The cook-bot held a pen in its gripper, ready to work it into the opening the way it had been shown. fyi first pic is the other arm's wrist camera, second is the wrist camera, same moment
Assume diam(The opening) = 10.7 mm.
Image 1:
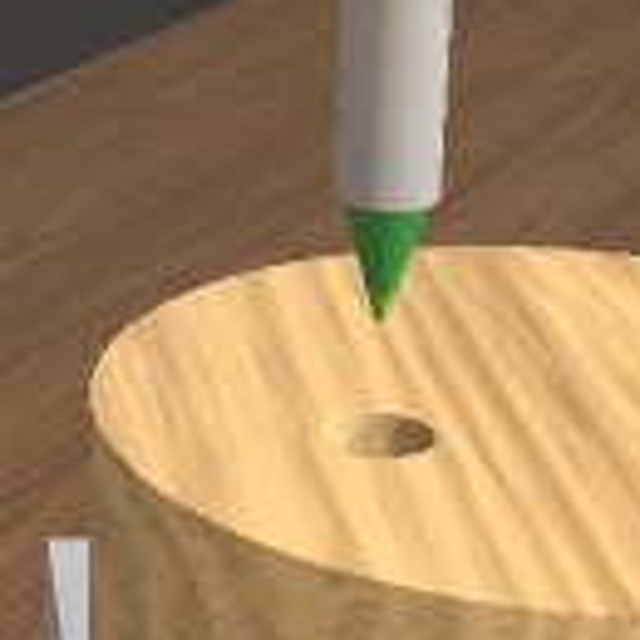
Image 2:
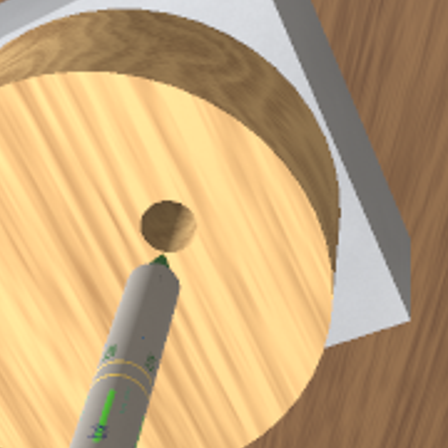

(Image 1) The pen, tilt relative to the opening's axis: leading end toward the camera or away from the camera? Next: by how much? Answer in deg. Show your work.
Leading end at (379, 319)
20 mm back along its center line: (391, 104)
If it were straight, that would be at (392, 103)
The difference has a component of 0.1 px toward the camera
At about 2.99 px/mm, that's 0.1 / 2.99 = 0.0 mm
Its rear end leans asin(0.0 / 20) = 0° that way
Answer: 0 degrees
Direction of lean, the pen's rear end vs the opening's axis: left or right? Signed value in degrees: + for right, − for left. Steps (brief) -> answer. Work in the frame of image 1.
Leading end at (379, 319)
20 mm back along its center line: (391, 104)
If it were straight, that would be at (392, 103)
The difference has a component of 1.1 px left
At about 11.66 px/mm, that's 1.1 / 11.66 = 0.1 mm
Its rear end leans asin(0.1 / 20) = 0° that way
Answer: 0
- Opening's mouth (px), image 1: (377, 434)
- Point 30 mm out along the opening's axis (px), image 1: (396, 116)
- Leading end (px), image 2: (162, 256)
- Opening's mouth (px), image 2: (168, 226)
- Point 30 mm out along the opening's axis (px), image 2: (143, 305)
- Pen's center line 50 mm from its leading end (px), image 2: (115, 407)
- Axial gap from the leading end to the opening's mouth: 10.9 mm
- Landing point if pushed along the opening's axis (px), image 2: (171, 229)
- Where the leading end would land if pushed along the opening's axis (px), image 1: (373, 431)
